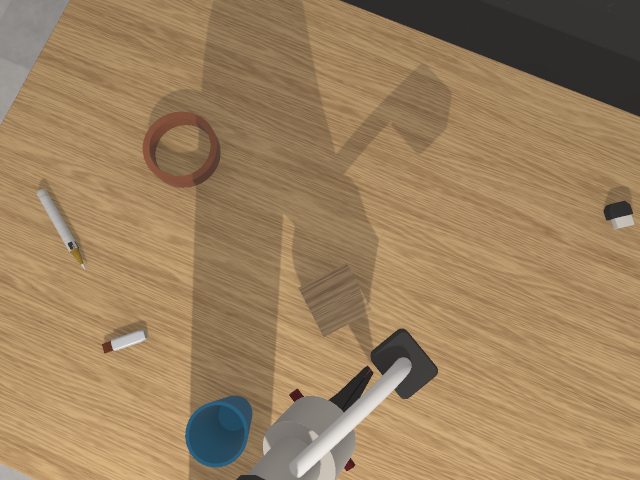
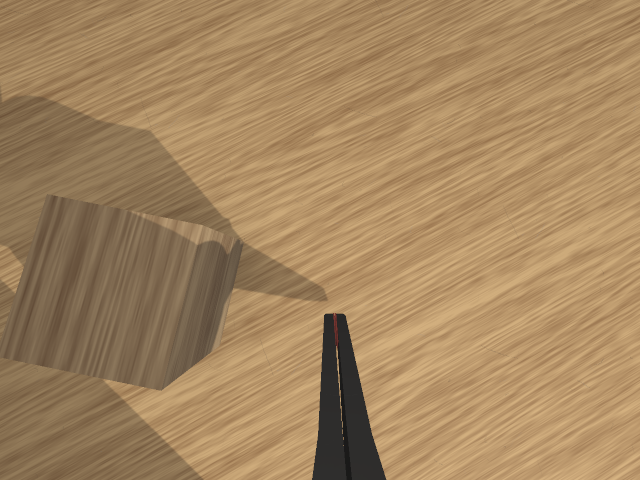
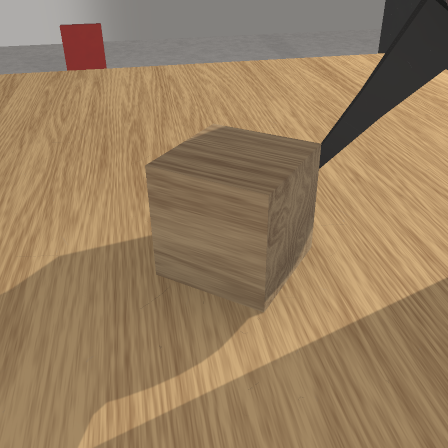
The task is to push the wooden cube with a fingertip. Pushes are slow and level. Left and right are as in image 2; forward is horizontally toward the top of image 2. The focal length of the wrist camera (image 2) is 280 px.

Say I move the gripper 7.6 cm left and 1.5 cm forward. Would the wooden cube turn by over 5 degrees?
No.

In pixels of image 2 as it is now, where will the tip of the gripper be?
(196, 289)

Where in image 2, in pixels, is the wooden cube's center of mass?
(150, 284)
